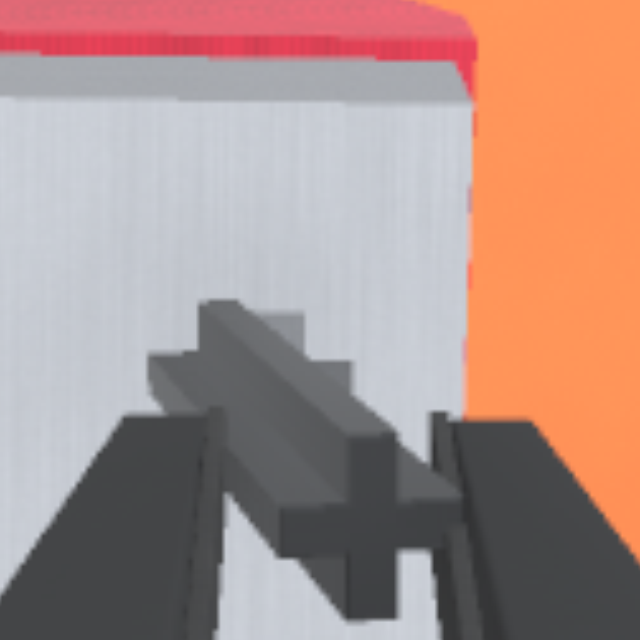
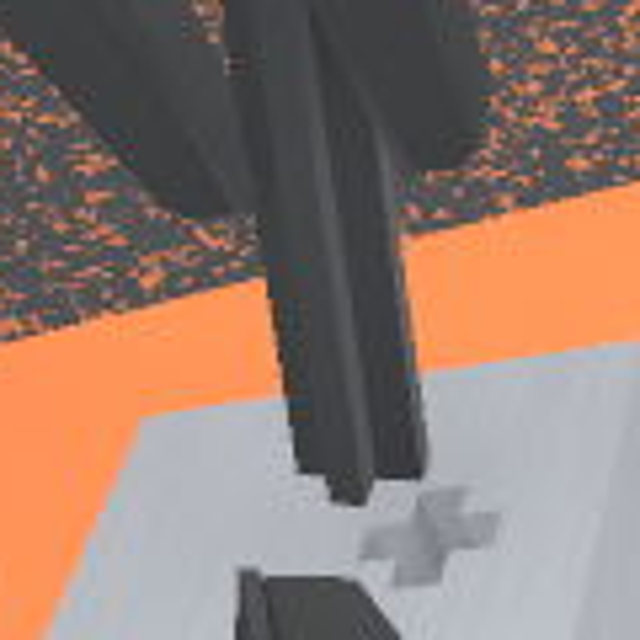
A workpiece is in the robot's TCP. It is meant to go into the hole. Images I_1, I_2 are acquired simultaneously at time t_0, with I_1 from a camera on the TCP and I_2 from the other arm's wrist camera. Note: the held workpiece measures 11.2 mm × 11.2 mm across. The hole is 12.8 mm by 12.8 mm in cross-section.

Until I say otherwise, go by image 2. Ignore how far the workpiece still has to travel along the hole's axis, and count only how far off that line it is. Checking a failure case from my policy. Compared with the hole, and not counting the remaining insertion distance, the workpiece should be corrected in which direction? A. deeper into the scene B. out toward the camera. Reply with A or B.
B
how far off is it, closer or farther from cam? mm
farther, 5 mm
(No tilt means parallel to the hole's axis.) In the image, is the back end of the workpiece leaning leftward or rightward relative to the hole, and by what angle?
Rightward, 14.1°
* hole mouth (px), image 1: (276, 387)
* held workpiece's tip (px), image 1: (217, 369)
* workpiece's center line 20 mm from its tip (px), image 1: (269, 422)
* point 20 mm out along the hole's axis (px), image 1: (273, 468)
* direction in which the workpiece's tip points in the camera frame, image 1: [-0.22, -0.11, 0.97]
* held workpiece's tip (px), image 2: (364, 469)
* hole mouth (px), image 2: (429, 536)
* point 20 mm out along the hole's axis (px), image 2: (345, 359)
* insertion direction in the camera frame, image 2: [0.42, 0.78, 0.47]
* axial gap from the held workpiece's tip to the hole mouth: 6 mm
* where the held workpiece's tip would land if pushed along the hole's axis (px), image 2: (387, 517)
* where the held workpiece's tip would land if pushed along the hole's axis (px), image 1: (219, 349)
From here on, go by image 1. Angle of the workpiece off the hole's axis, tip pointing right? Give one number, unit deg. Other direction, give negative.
-12.5
